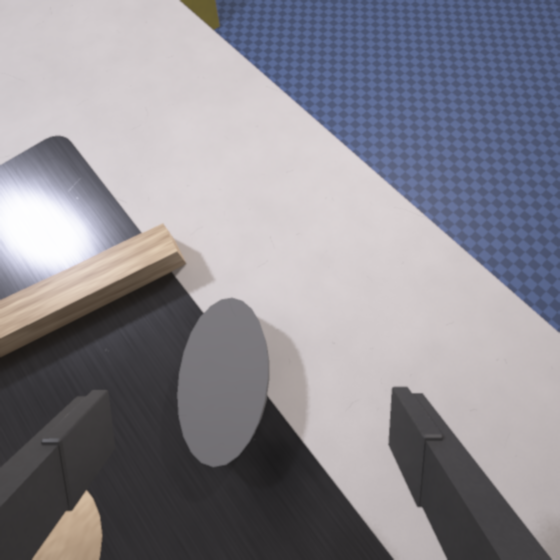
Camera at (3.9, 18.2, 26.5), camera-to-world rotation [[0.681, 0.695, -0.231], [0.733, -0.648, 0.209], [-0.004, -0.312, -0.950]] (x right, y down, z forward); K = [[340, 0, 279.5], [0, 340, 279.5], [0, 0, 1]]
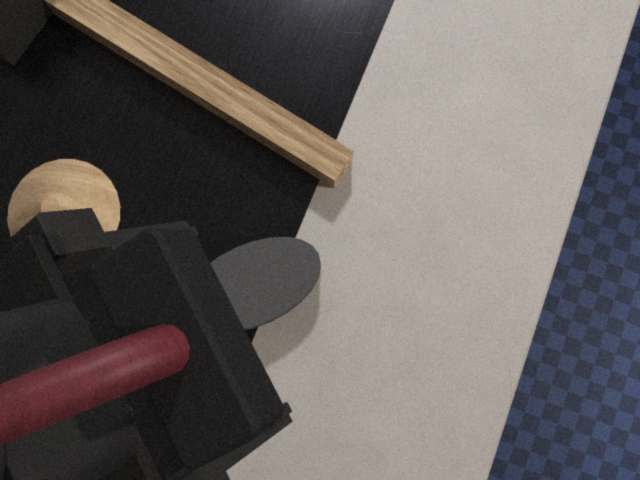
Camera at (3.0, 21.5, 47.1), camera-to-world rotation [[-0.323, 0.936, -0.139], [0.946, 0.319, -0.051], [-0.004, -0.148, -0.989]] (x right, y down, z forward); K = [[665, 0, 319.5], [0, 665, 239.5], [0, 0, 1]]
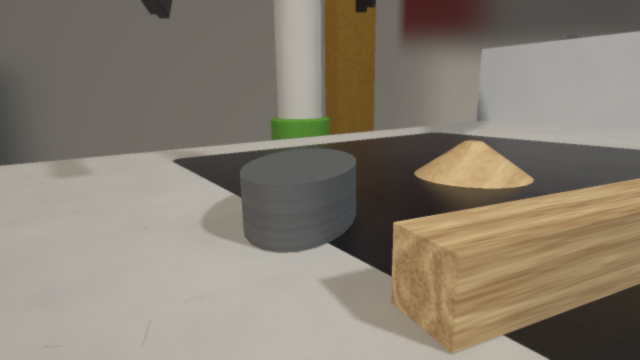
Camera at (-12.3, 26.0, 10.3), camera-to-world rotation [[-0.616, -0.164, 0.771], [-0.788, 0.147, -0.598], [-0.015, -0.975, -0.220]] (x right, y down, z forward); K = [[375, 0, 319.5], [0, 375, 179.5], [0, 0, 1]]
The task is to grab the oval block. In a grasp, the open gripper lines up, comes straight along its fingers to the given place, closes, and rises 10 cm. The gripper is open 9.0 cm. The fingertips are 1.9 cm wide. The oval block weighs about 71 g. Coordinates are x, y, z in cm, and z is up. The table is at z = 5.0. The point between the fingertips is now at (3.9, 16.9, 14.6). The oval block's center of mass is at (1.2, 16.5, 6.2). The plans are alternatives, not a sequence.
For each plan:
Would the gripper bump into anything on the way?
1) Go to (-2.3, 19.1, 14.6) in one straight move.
No
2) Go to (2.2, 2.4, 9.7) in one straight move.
No
